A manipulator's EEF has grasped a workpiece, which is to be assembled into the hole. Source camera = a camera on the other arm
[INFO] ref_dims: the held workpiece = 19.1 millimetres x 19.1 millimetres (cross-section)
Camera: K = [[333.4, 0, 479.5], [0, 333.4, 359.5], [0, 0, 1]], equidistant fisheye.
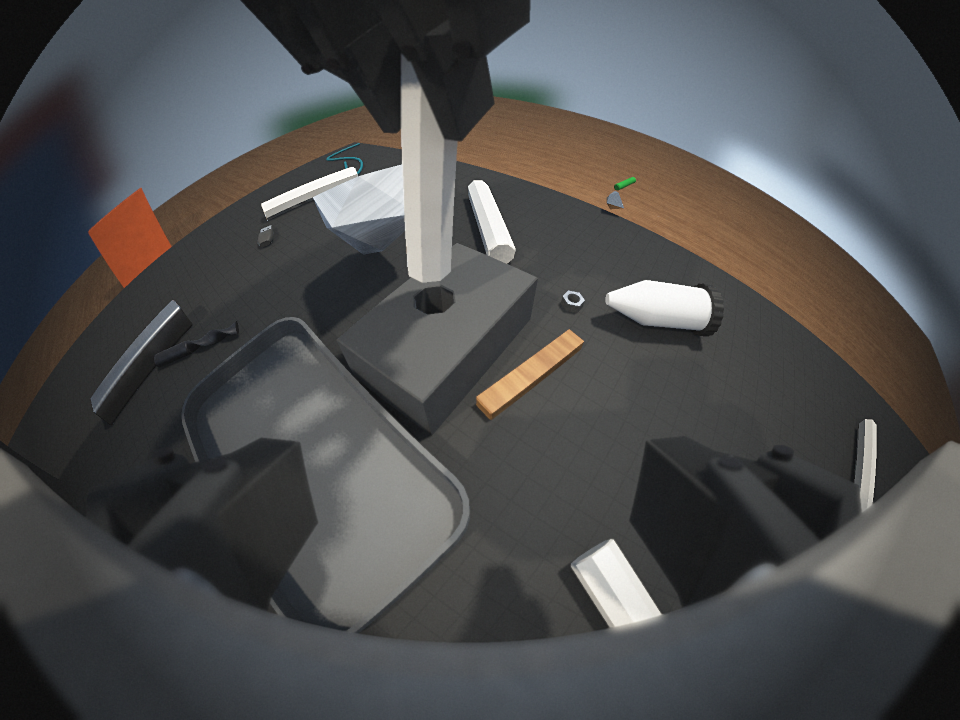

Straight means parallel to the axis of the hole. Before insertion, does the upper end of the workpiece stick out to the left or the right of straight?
right
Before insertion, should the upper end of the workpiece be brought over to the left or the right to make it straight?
left
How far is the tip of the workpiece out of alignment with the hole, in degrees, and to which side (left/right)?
4 degrees, left
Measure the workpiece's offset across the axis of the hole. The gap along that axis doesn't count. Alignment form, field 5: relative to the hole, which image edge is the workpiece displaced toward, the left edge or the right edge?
Left edge
